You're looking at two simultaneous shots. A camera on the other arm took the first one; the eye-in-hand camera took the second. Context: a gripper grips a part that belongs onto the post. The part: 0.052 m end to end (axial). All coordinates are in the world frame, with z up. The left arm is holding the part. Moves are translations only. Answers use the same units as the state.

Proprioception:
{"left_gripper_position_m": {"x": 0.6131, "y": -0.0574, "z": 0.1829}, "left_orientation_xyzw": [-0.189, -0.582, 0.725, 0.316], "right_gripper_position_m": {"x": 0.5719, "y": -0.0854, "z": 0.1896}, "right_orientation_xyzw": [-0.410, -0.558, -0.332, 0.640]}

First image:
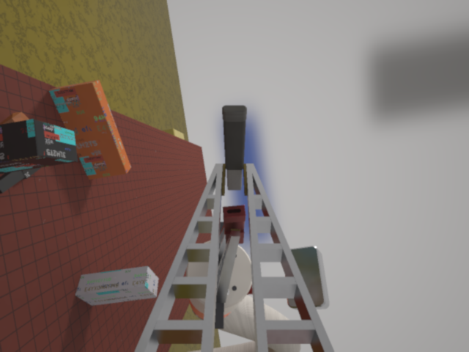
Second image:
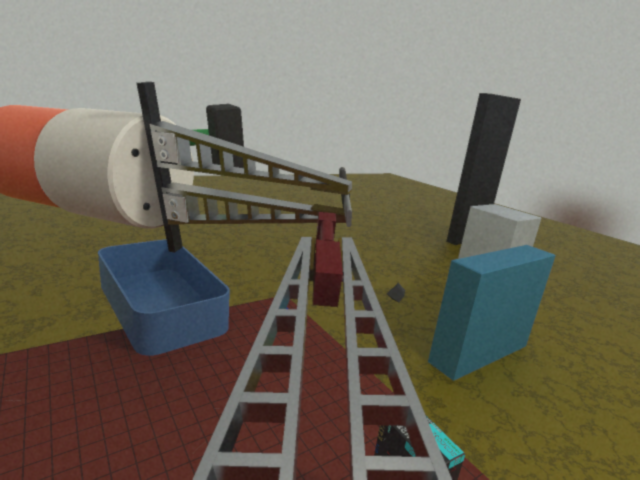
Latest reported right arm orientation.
[-0.410, -0.558, -0.332, 0.640]
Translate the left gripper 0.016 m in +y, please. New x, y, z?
{"x": 0.6131, "y": -0.0414, "z": 0.1829}
